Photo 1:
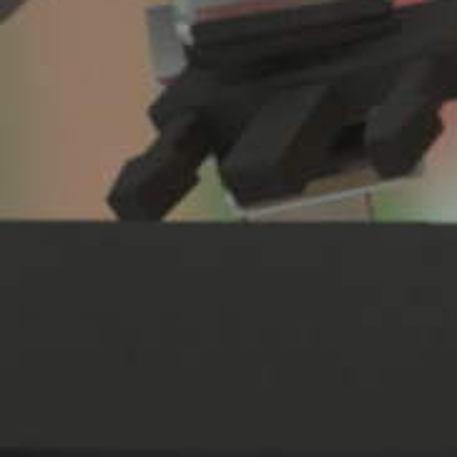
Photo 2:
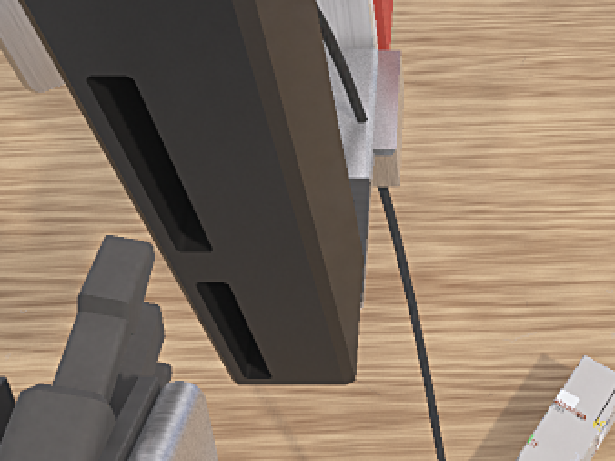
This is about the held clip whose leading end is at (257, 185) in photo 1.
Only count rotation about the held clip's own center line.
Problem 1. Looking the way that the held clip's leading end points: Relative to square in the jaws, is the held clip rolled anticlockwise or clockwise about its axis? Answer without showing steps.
clockwise
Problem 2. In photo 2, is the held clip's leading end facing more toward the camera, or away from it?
away
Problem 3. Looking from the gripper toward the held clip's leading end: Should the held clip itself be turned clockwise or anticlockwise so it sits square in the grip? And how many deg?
anticlockwise, 13°
